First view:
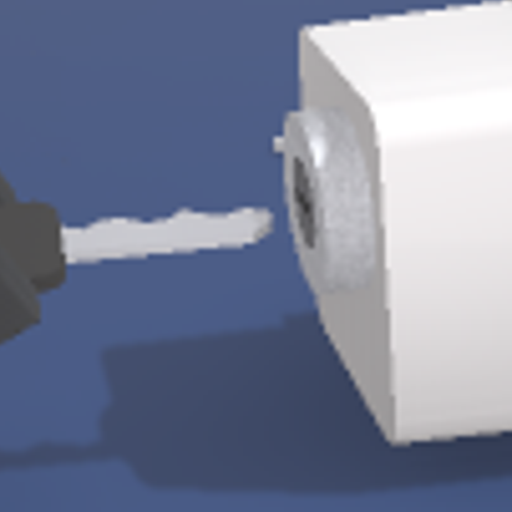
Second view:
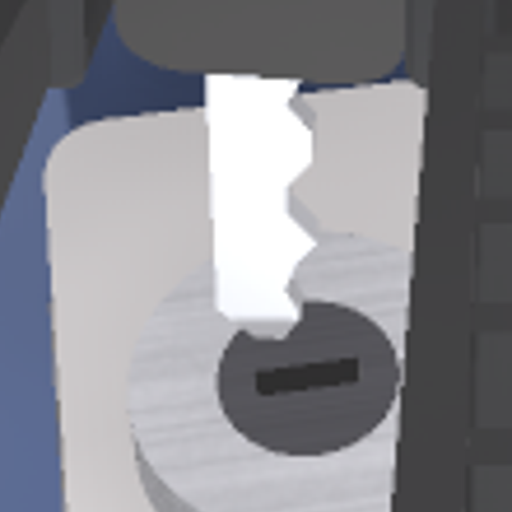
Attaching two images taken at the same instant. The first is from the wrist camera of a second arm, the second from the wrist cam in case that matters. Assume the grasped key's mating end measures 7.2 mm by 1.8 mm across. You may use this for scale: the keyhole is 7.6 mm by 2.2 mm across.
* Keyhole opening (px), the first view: (304, 203)
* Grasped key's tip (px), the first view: (270, 220)
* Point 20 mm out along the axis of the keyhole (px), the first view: (161, 220)
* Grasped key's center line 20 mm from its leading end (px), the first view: (126, 236)
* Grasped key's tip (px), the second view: (270, 327)
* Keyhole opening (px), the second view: (308, 376)
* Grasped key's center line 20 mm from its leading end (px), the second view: (266, 150)
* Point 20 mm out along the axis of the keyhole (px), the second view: (295, 207)
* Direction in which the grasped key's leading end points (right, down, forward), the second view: [-0.05, 0.72, 0.69]
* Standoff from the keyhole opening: 5.3 mm
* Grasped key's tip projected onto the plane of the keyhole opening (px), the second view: (274, 369)
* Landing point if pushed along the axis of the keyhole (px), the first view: (308, 215)

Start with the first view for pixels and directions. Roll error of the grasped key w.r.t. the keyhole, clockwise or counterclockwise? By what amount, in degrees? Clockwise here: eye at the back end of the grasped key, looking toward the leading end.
Clockwise, 14 degrees

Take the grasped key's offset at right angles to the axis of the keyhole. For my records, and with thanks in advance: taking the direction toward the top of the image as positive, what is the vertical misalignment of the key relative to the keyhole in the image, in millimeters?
-1.9 mm

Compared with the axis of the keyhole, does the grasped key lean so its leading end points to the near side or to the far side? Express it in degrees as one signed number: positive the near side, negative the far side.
+2

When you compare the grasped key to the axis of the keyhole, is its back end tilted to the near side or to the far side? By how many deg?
Far side, 2 degrees

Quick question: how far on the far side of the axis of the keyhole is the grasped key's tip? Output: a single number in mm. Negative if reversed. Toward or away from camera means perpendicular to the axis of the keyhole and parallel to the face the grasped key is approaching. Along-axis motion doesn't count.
-1.8

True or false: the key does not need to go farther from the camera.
False
